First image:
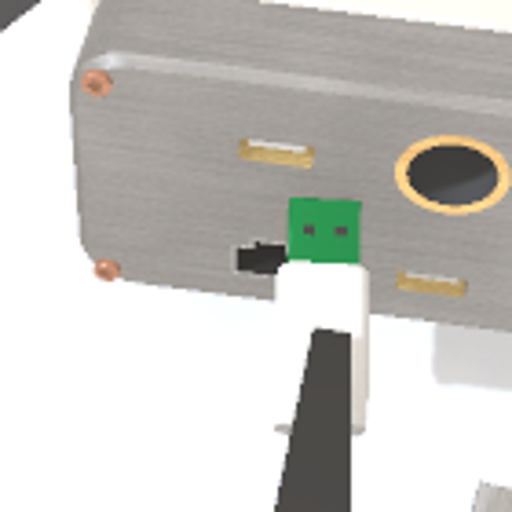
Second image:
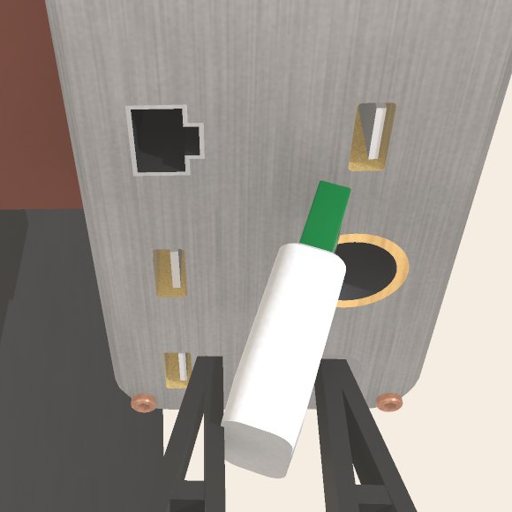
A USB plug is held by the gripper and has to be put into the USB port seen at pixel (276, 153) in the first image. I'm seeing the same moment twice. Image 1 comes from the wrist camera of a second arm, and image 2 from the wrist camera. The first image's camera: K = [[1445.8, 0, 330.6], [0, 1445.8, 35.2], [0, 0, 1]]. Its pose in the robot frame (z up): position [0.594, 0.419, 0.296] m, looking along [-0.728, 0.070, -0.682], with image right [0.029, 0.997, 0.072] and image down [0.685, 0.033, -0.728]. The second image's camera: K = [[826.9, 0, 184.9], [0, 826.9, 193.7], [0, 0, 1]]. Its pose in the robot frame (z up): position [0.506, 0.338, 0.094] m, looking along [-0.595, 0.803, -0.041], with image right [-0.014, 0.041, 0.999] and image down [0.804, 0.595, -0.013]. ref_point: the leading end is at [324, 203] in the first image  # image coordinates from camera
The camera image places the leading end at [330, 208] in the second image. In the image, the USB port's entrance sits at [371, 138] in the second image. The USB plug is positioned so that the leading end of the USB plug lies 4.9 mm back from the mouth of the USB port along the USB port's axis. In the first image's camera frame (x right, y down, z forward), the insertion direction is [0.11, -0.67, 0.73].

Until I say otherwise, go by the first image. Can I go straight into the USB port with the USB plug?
No. Tilt the USB plug's back end 7° left and 19° to the near side, pivoting on its leading end. Turn it 3° counterclockwise, as seen from its back end. Shift the USB plug 9.4 mm left and 5.0 mm to the near side. Then guide it straight in.
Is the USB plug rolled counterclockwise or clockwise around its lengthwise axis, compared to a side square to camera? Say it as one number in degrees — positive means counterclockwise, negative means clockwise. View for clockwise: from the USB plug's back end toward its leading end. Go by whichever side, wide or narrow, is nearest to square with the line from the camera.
-5
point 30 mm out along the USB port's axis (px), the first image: [250, 296]
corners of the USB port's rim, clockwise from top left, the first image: [238, 137], [314, 147], [312, 168], [238, 158]
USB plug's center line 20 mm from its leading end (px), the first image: [322, 318]
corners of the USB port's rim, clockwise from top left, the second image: [357, 103], [397, 102], [384, 170], [347, 171]
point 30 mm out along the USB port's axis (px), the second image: [407, 312]
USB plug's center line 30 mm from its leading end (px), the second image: [272, 392]
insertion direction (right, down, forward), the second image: [0.02, -0.72, 0.70]
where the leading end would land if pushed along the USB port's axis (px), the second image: [327, 184]
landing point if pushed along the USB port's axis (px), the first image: [327, 181]
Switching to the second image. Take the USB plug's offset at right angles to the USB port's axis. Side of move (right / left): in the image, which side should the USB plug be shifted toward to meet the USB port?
Right
